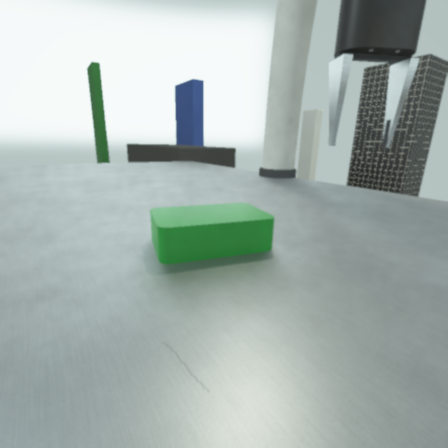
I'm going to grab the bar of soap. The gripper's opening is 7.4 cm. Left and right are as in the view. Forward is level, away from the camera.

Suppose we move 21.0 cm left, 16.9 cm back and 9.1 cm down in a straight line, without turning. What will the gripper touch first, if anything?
The table
